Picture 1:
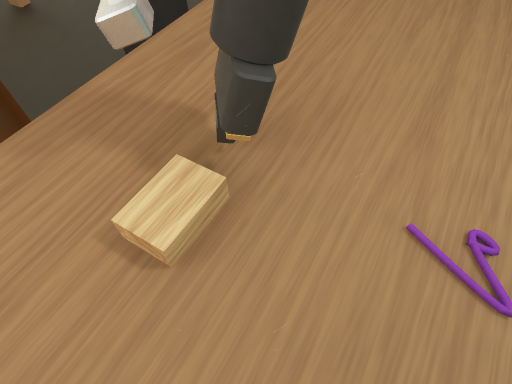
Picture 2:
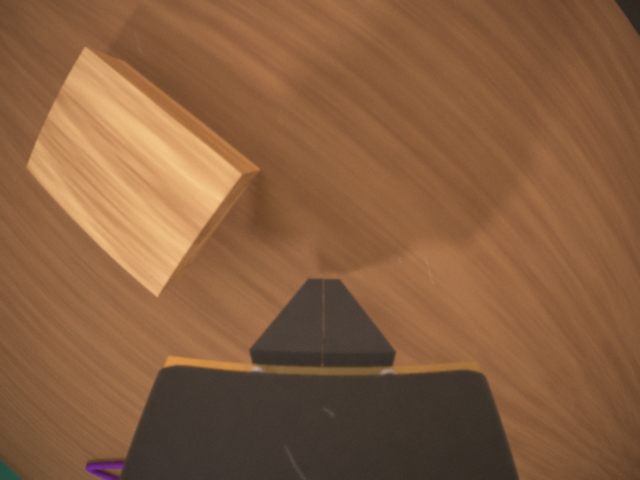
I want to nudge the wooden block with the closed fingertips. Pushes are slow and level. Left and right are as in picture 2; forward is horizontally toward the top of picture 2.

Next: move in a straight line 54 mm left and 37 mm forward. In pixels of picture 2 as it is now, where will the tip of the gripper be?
(182, 202)

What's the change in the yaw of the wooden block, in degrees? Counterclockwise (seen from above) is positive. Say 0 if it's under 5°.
0

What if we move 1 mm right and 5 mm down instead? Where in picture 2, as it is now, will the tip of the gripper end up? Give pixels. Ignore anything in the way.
(326, 289)
